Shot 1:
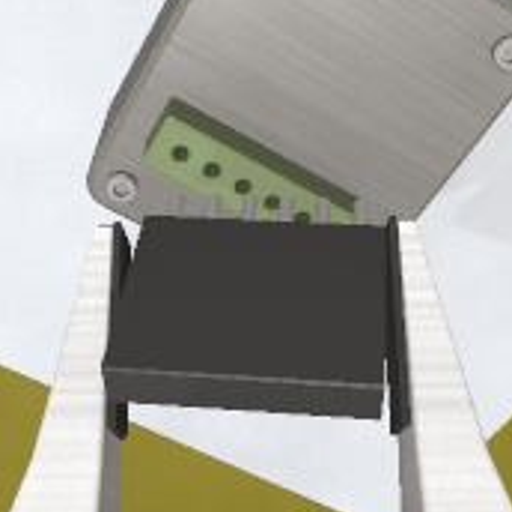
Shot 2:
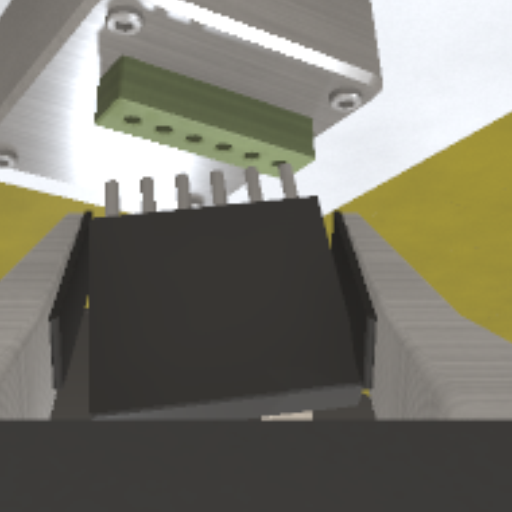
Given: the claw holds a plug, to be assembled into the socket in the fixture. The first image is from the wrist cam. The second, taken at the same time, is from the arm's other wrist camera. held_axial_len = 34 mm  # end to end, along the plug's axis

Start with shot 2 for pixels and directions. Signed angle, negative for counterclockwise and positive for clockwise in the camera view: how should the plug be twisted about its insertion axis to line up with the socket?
32°

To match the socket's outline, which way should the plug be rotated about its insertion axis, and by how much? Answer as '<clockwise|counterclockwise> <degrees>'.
clockwise 32

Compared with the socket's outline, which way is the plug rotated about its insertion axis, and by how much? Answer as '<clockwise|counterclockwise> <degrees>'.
counterclockwise 32

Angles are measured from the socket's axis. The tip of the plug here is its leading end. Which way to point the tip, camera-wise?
Toward the camera.

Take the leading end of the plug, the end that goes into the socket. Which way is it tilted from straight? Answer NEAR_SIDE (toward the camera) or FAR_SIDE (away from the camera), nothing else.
FAR_SIDE

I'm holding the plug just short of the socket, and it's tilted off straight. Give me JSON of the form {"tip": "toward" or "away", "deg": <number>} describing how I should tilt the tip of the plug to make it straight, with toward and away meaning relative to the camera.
{"tip": "toward", "deg": 11}

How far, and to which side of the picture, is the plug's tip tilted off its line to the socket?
6° to the left

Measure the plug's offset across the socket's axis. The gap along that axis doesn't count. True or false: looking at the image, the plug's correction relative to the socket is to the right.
True

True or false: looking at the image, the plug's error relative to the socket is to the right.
False

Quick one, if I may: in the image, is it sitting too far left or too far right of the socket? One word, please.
left

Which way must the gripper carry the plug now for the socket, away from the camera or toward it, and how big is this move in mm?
Toward the camera, 1.6 mm.
